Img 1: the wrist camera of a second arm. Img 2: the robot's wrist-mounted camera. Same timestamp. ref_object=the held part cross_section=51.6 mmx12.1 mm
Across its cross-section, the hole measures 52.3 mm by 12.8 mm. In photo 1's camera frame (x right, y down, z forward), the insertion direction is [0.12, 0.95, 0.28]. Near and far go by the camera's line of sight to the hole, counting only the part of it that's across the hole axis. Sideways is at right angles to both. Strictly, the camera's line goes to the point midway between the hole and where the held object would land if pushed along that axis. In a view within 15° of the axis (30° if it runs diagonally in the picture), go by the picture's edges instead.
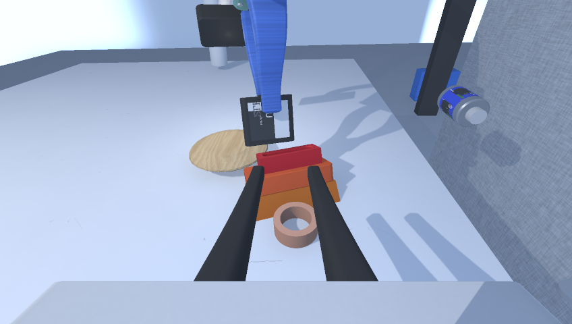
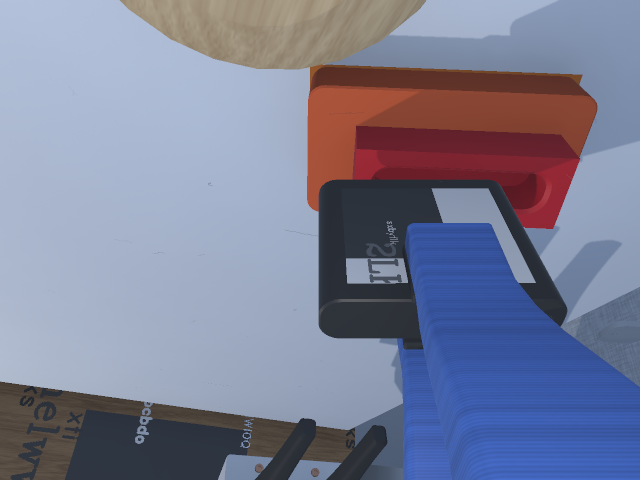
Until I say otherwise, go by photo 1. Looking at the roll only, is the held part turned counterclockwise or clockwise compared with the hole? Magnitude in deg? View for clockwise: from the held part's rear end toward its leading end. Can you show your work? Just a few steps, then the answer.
Across its leading end, its midline runs from (245, 145) to (293, 139)
Matched to the hole, that would run from (245, 145) to (293, 140)
So it's rolled about 1° counterclockwise
=> Counterclockwise, 1°

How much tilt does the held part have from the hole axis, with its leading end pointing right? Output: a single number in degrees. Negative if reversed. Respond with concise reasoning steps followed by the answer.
Leading end at (270, 142)
20 mm back along its center line: (268, 123)
If it were straight, that would be at (267, 123)
The difference has a component of 1.1 px right
At about 0.99 px/mm, that's 1.1 / 0.99 = 1.1 mm
Its rear end leans asin(1.1 / 20) = 3° that way, so its leading end points left
=> -3
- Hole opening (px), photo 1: (287, 150)
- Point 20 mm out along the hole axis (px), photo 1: (285, 131)
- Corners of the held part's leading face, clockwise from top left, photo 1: (245, 144), (291, 139), (295, 140), (246, 146)
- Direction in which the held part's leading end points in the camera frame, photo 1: [0.06, 0.96, 0.28]
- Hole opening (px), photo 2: (459, 190)
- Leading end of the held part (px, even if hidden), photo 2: (409, 197)
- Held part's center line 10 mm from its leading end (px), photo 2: (414, 217)
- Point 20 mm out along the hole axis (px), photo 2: (472, 229)
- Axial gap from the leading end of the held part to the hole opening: 10.8 mm
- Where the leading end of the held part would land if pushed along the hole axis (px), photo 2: (406, 178)
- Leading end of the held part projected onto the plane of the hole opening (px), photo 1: (271, 152)
